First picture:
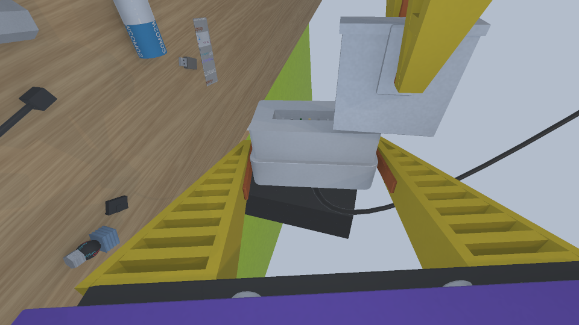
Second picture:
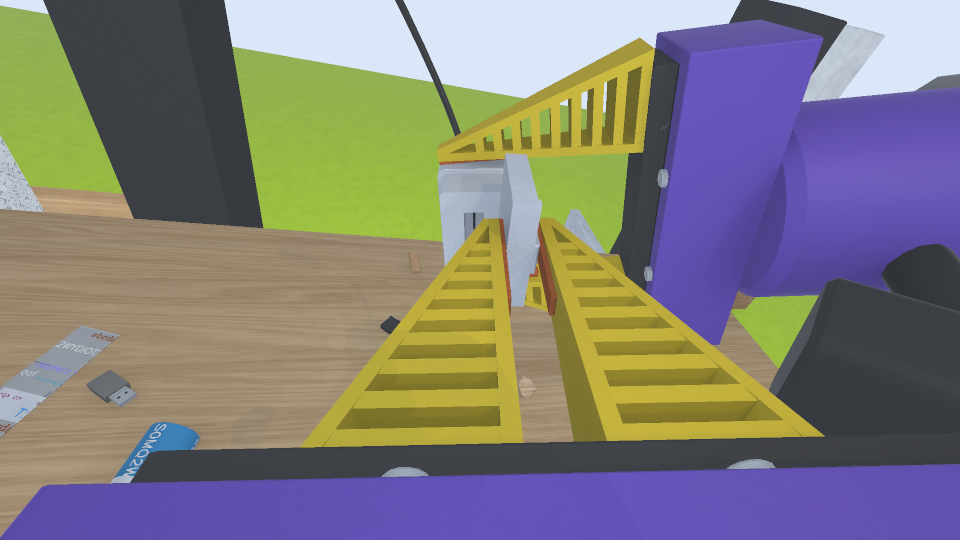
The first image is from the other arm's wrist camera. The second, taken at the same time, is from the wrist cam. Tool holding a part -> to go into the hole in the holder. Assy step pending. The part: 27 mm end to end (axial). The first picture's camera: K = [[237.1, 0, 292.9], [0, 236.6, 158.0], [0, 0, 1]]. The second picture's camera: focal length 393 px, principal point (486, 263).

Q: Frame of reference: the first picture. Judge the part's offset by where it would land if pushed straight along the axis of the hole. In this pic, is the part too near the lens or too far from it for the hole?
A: Too near
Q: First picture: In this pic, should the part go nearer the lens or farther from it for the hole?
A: Farther
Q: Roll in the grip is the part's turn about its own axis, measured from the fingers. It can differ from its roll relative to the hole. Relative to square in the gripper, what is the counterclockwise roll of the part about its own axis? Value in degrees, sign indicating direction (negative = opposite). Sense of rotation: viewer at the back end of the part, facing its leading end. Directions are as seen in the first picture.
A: -4
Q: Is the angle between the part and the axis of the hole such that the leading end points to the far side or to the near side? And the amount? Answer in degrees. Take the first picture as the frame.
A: 0 degrees
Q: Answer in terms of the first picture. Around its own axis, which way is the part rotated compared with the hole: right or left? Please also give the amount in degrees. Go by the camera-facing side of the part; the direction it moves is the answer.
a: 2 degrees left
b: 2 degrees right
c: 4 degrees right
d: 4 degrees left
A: d
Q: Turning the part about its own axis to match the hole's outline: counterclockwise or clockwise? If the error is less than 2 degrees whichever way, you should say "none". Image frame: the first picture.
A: counterclockwise
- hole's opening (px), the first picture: (314, 115)
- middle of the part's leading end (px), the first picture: (380, 128)
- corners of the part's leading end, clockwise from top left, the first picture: (333, 119), (428, 125), (433, 137), (332, 130)
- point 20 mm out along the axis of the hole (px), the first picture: (316, 53)
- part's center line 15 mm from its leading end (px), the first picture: (394, 77)
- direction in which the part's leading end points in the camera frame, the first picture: [0.03, 0.74, 0.68]
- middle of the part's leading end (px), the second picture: (510, 200)
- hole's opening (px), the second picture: (474, 250)
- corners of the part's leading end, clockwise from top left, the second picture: (505, 152), (526, 154), (514, 240), (495, 239)
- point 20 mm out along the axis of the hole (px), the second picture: (474, 294)
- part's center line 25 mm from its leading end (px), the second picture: (517, 253)
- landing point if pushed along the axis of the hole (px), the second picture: (509, 195)
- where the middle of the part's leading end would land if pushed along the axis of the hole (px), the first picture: (378, 135)
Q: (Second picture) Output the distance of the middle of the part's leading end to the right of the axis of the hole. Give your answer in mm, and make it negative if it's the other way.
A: 11.3
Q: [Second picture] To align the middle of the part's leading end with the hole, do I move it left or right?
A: left
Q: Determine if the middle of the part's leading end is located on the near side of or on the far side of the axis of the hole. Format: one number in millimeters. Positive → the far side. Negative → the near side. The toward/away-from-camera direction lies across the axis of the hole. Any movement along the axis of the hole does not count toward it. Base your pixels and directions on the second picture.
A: -18.5
